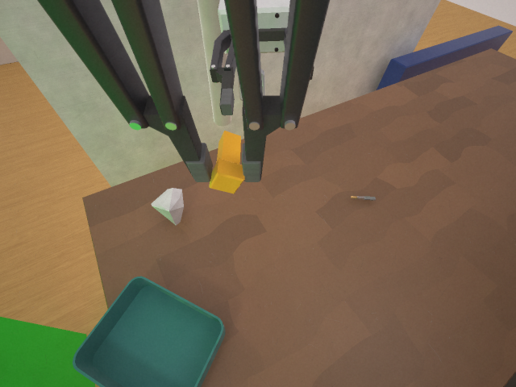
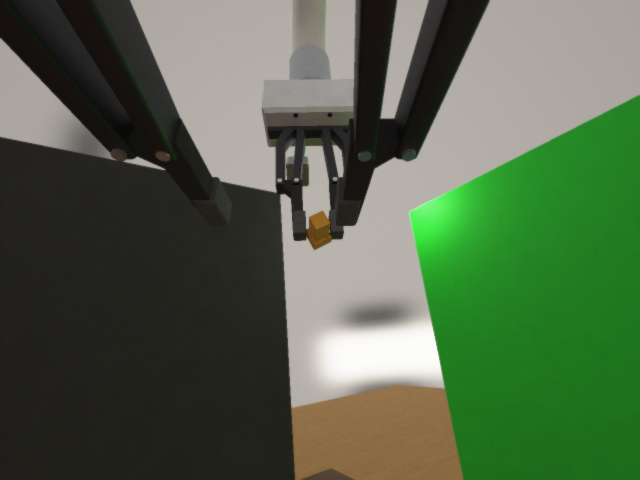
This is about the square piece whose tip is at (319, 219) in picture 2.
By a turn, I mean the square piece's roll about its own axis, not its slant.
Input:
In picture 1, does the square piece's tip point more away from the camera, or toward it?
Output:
away
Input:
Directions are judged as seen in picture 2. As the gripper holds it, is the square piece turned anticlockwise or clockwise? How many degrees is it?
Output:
anticlockwise, 25°
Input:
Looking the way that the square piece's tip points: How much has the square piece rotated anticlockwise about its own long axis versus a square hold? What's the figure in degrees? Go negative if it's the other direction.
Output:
-25
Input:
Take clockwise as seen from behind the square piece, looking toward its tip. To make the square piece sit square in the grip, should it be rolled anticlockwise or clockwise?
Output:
anticlockwise
